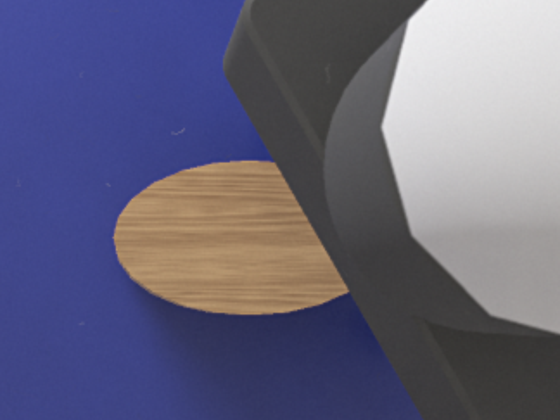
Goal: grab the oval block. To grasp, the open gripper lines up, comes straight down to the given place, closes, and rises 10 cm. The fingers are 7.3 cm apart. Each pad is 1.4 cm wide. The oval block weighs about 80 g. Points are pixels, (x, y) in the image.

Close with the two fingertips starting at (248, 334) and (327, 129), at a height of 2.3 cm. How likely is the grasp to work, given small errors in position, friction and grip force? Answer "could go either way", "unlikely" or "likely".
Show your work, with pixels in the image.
Way in: clear.
The fingers overlap it by 1.7 cm from their tips.
Width at the pads: 5.1 cm
Once gripped, the pads press on it about 10° from head-on.
Weight: about 80 g
Center of mass: (244, 240), 1.2 cm horizontally from the middle of where it's gripped
The pads can hold that.
Answer: likely
